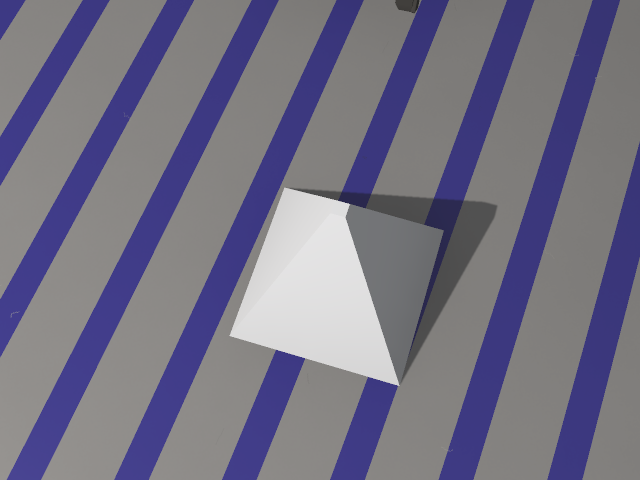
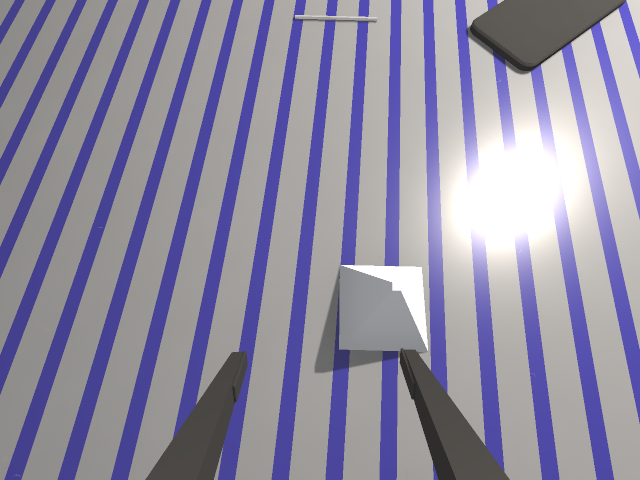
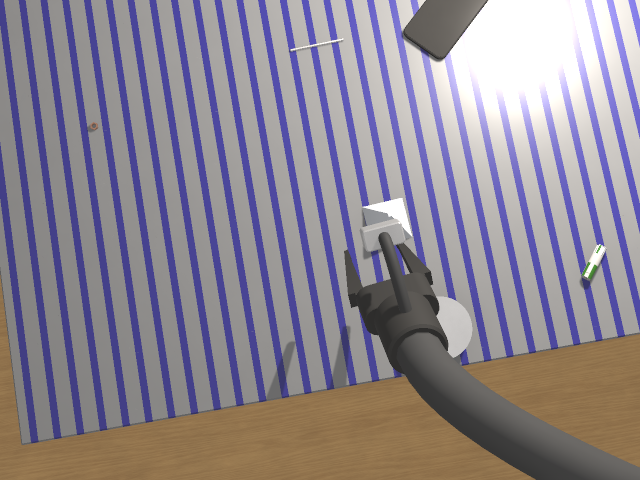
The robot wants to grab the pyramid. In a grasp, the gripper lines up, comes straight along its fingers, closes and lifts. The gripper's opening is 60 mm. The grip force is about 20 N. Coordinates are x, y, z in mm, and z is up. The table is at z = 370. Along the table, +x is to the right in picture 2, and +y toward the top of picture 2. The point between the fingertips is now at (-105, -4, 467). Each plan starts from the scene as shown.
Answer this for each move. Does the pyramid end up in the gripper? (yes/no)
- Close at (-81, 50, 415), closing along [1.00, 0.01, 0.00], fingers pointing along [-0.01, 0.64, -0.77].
no
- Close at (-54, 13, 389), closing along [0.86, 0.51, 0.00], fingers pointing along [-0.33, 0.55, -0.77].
no
